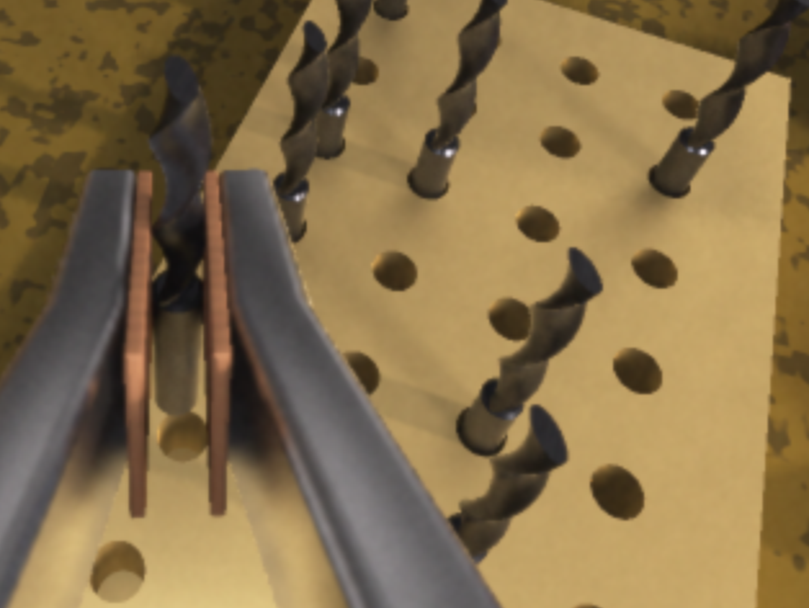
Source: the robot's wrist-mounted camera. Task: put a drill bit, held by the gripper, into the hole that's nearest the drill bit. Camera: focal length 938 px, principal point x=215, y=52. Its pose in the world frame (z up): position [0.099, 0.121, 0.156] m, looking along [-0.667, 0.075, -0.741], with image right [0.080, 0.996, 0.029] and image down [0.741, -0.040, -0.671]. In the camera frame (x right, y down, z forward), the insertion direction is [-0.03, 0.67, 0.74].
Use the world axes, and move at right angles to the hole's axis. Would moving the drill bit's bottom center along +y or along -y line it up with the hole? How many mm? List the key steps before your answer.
Move right ≈ 1.0 mm, along [0.06, 1.00, 0.00]
Move to the far side ≈ -0.3 mm, along [-1.00, 0.06, 0.00]
y: 1.0 × 1.0 + -0.3 × 0.06 = 1.0 mm
Answer: +y, 1.0 mm
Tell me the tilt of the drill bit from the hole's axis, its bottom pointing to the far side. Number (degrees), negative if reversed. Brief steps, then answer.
Bottom at x=176, y=395
50 mm back along its center line: x=179, y=172
If it were straight, that would be at x=175, y=187
The difference has a component of 15.2 px to the far side
At about 8.64 px/mm, that's 15.2 / 8.64 = 1.8 mm
Its top leans asin(1.8 / 50) = 2° that way, so its bottom points to the near side
Answer: -2
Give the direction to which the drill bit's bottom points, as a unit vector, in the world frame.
[0.03, -0.01, -1.00]
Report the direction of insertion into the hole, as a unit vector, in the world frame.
[0.00, 0.00, -1.00]
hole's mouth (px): x=182, y=435
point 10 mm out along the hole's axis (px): x=183, y=408
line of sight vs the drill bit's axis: 24 deg
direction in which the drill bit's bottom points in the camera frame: [-0.04, 0.70, 0.72]
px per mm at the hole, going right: 6.9
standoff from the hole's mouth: 13.8 mm
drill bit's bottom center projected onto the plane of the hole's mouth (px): x=176, y=433
